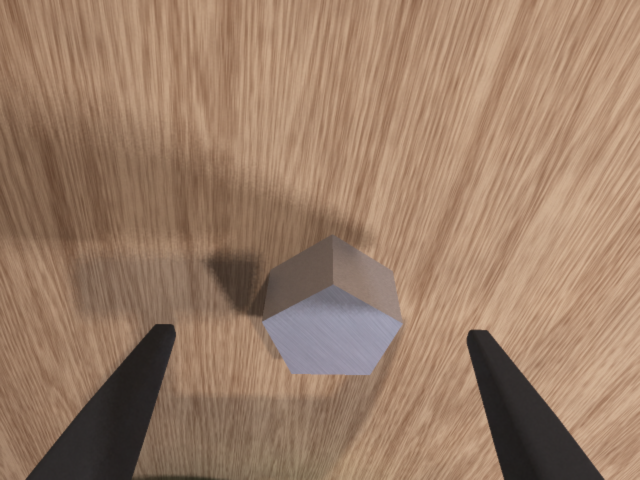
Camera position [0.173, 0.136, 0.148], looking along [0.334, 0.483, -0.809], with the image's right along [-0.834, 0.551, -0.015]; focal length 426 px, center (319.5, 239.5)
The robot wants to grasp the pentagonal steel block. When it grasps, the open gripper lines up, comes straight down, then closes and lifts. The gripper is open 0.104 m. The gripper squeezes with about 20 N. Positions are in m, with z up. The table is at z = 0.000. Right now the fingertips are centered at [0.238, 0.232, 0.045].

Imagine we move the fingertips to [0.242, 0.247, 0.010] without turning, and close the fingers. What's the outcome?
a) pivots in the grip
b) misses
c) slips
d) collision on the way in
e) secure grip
e

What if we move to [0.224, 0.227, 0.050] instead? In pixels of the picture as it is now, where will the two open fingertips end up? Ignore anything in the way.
[189, 316] and [506, 322]
